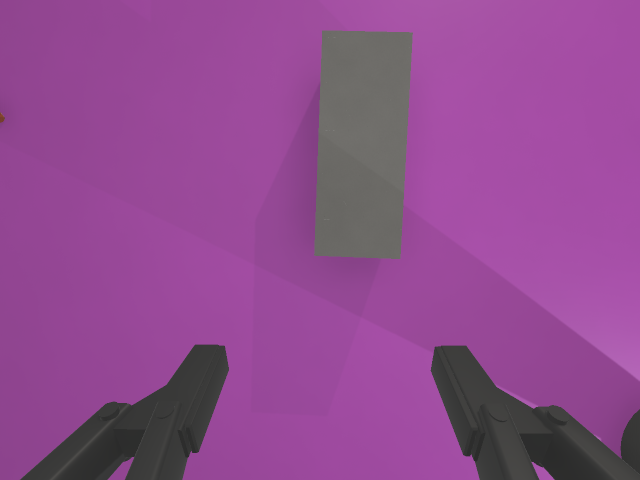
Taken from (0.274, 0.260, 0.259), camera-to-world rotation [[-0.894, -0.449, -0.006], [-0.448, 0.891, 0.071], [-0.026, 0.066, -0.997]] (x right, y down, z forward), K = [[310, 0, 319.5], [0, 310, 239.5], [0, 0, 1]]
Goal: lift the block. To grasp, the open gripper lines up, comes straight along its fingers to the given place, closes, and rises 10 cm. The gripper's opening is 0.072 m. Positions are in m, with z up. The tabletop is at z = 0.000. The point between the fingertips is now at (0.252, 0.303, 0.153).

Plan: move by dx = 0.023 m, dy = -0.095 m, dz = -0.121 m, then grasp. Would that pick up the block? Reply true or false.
true

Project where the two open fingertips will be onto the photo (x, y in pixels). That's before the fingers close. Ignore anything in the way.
(309, 154) and (409, 153)

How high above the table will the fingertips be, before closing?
0.032 m

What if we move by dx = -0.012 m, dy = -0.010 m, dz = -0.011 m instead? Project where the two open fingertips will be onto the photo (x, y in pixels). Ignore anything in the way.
(273, 337) and (462, 337)

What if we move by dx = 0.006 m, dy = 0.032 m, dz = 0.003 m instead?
(170, 432) and (375, 434)

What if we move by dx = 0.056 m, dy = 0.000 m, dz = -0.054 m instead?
(165, 264) and (302, 264)

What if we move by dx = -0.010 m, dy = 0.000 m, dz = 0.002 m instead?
(251, 372) and (459, 373)
